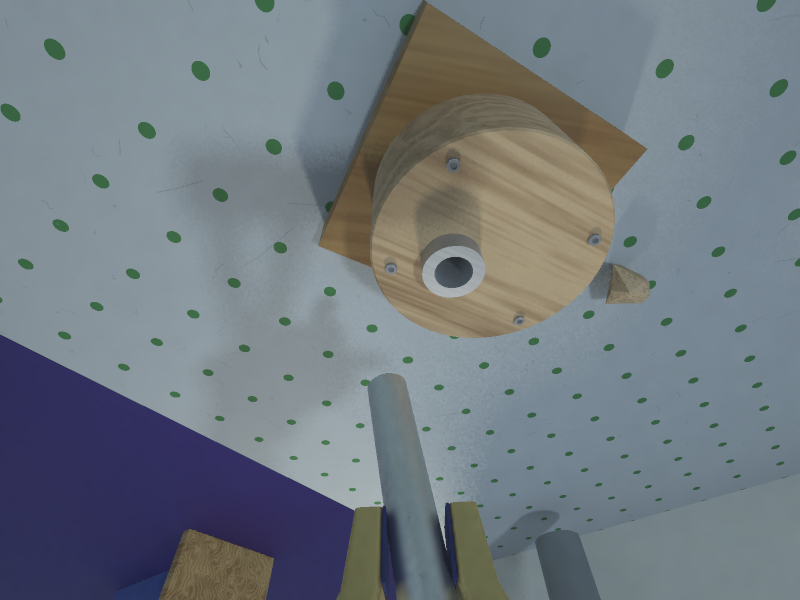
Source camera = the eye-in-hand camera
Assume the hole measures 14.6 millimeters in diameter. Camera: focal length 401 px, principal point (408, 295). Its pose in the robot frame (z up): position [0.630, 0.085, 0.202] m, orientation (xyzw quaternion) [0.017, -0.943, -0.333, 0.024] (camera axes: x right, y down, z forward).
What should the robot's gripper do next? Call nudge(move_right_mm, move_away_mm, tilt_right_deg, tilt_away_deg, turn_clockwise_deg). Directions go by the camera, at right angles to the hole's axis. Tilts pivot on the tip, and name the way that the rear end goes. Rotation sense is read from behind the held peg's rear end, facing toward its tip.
nudge(27.4, -16.8, -9, 1, 0)
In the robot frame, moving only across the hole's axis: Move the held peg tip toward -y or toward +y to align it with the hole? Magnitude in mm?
-y, 20.4 mm
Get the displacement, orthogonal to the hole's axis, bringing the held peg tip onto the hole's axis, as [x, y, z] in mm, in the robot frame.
[-24.9, -20.4, 0.0]
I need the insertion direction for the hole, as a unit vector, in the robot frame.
[0.00, 0.00, -1.00]
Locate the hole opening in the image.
(453, 272)
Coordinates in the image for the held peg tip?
(386, 383)
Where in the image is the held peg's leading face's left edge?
(371, 386)
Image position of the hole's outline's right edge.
(473, 271)
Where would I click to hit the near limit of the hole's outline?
(453, 256)
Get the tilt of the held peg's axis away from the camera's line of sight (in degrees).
50°
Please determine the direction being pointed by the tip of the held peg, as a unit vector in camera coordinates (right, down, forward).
[-0.19, -0.60, 0.78]
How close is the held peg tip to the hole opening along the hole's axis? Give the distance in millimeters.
36.1 mm
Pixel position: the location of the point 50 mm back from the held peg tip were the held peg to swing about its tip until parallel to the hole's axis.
(384, 550)
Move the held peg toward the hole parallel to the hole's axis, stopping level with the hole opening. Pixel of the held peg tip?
(386, 312)
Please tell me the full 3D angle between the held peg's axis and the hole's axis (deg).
9°
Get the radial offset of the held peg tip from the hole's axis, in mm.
32.2 mm
